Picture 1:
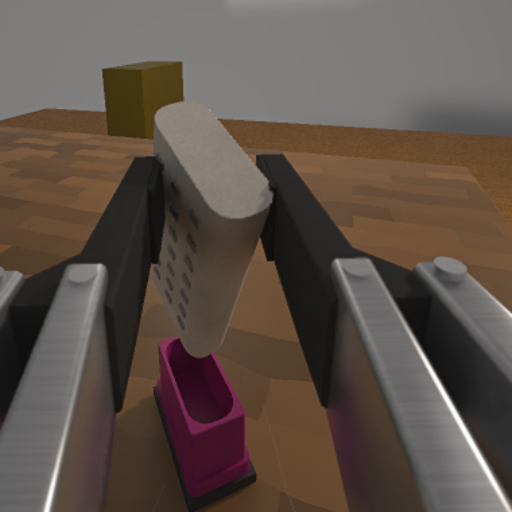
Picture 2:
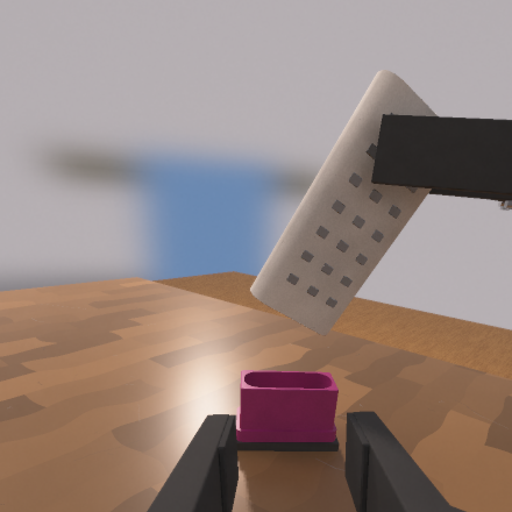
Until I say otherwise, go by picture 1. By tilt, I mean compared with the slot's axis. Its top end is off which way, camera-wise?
Toward the camera.
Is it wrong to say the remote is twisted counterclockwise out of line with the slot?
No
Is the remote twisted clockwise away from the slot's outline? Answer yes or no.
No
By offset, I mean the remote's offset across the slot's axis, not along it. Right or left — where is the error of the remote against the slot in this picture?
Left
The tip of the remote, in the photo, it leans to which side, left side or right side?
left
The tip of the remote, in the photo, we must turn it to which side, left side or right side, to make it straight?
right
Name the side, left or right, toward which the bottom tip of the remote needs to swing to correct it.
right
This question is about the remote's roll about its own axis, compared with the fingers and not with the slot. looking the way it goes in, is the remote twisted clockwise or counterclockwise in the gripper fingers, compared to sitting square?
counterclockwise
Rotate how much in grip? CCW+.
-27°
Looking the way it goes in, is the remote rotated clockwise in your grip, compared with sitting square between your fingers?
No
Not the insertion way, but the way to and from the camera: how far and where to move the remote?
1.4 mm closer to the camera
